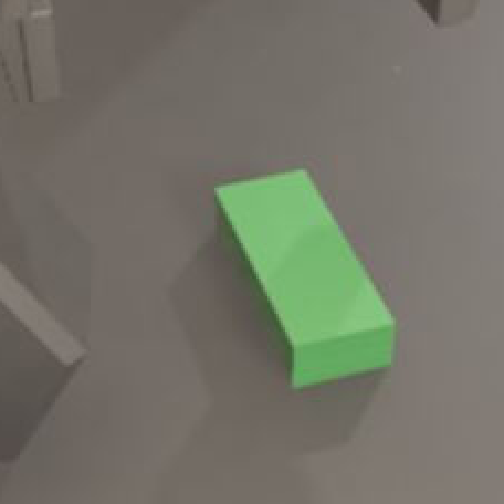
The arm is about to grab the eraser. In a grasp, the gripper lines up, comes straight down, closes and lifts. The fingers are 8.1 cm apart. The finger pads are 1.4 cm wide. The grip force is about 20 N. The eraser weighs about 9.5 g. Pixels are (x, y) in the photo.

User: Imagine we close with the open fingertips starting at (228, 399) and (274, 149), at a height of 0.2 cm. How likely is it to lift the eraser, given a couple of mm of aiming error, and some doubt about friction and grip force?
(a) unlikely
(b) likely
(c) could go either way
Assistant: c
